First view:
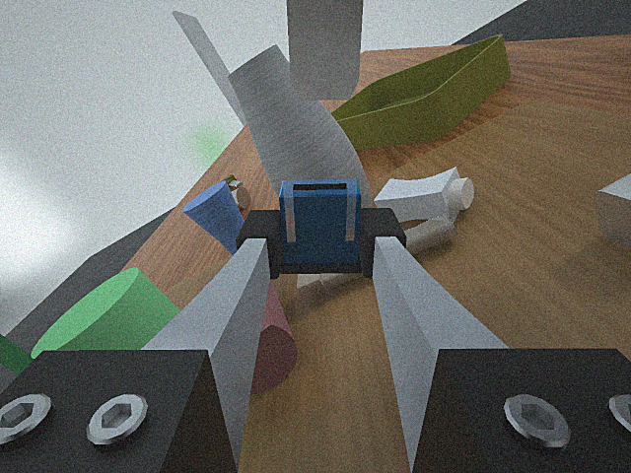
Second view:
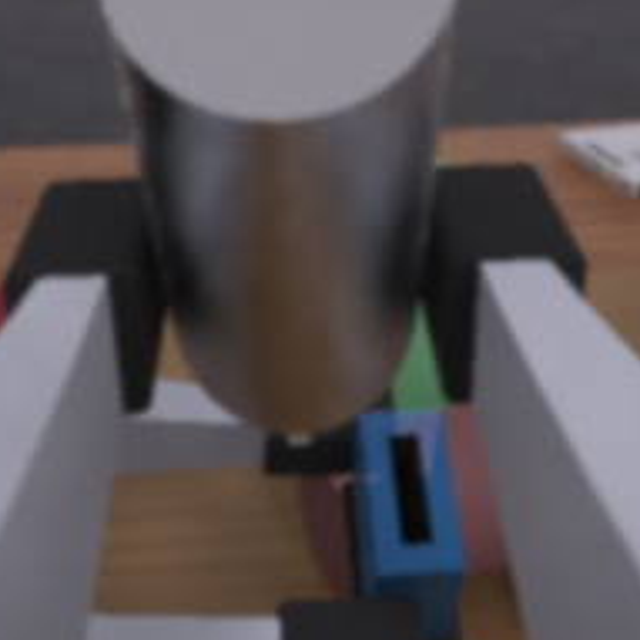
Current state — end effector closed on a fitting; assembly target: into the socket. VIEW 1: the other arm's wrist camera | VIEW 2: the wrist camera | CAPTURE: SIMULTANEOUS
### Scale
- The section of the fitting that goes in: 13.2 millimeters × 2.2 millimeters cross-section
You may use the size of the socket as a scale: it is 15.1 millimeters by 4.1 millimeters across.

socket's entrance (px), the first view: [319, 186]
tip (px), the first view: [324, 99]
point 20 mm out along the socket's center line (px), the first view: [318, 111]
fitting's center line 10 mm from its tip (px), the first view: [324, 41]
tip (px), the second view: [298, 402]
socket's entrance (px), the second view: [409, 487]
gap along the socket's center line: 25 mm
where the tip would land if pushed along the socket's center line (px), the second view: [302, 503]
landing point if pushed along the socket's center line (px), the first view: [324, 209]
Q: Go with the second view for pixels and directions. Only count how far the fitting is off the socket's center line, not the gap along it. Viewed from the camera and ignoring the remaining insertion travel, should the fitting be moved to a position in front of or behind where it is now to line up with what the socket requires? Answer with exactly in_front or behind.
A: behind
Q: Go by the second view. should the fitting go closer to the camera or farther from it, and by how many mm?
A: farther from the camera, 3 mm
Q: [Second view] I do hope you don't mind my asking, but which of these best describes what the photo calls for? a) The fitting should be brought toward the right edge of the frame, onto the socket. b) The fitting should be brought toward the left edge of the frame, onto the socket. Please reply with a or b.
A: a
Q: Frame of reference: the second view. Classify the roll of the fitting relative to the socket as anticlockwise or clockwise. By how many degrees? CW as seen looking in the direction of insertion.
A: 2.1° clockwise
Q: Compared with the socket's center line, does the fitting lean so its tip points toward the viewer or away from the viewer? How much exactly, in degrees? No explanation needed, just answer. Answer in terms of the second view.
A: 0.5° away
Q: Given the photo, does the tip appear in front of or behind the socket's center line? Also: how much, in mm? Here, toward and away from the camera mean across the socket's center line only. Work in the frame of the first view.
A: 14 mm in front
